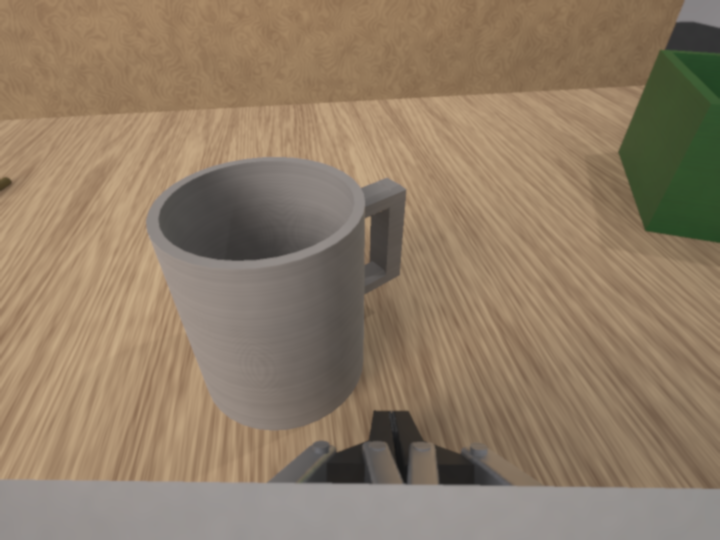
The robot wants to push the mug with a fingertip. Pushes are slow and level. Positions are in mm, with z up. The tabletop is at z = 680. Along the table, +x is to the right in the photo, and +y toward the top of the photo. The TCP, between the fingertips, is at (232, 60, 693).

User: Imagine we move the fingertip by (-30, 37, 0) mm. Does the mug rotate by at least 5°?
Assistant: No.

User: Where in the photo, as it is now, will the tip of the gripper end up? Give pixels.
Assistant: (313, 354)

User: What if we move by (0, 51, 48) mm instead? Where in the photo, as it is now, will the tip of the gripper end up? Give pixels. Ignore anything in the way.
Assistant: (389, 239)
